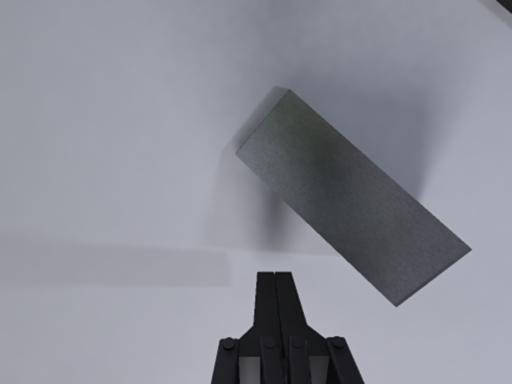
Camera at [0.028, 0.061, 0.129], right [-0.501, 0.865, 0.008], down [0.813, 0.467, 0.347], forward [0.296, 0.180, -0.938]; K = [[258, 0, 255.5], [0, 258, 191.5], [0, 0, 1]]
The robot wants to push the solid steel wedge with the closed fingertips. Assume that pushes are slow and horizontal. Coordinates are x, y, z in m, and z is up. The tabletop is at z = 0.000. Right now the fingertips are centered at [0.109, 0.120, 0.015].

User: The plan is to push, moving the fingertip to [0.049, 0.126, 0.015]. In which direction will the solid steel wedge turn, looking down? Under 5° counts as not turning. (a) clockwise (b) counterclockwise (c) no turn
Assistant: a

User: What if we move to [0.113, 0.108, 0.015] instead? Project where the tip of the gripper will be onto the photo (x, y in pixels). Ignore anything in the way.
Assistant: [250, 285]

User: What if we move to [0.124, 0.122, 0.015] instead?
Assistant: [263, 309]
